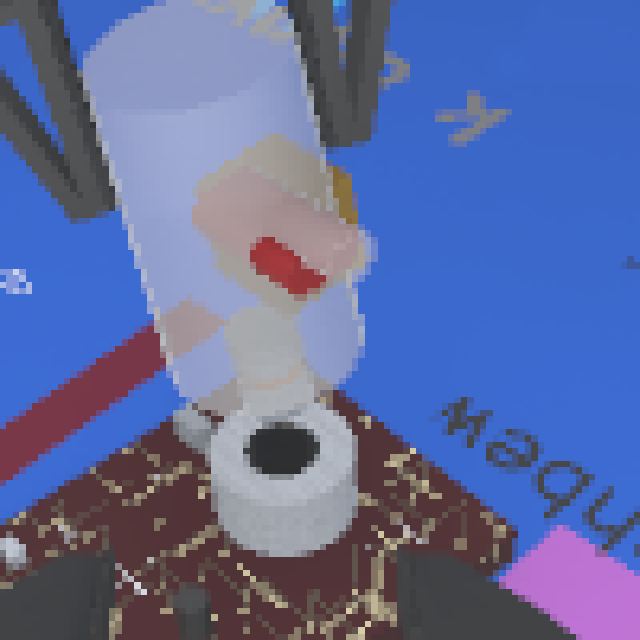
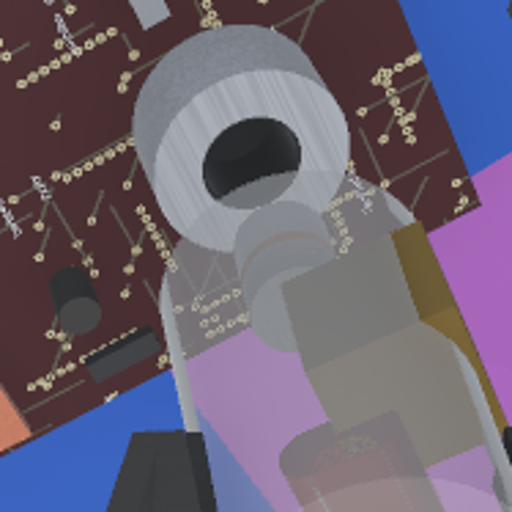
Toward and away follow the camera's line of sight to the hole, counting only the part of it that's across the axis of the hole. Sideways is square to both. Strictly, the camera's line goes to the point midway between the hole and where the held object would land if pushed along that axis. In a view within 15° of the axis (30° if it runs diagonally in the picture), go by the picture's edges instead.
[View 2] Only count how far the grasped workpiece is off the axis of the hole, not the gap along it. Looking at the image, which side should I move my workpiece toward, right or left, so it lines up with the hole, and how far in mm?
Right, 1.1 mm
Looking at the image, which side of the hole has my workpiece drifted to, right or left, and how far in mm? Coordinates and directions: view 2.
Left, 1.1 mm
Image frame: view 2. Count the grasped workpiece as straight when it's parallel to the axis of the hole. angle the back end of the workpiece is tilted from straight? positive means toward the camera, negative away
+4°
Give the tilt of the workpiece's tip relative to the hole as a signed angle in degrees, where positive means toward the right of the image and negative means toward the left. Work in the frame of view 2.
+6°
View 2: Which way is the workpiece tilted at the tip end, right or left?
Right
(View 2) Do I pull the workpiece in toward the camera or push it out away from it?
Pull it in toward the camera, 1.8 mm.
